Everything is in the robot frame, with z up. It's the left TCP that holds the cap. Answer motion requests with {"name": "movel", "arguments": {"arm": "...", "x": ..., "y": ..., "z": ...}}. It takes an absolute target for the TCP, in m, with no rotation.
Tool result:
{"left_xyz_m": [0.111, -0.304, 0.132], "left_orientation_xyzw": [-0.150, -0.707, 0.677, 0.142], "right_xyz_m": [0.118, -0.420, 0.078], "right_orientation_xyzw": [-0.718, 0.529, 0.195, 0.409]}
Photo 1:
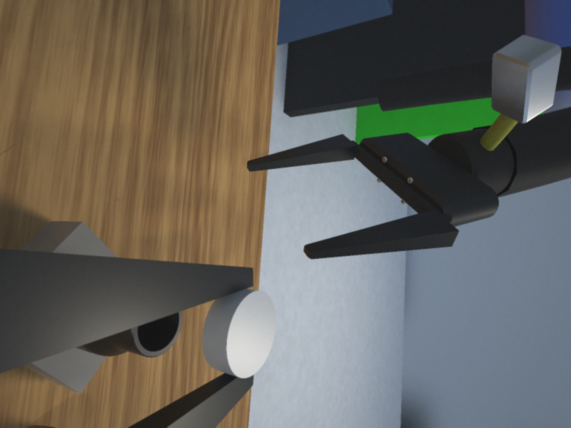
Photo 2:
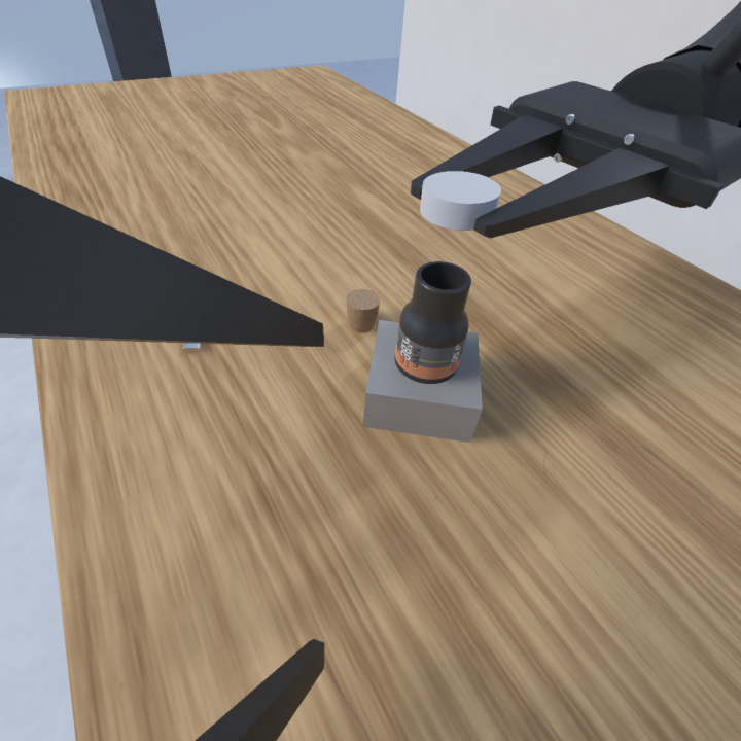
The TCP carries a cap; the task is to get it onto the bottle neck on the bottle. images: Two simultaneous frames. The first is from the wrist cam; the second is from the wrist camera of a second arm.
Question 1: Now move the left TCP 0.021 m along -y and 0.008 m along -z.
{"name": "movel", "arguments": {"arm": "left", "x": 0.111, "y": -0.325, "z": 0.124}}
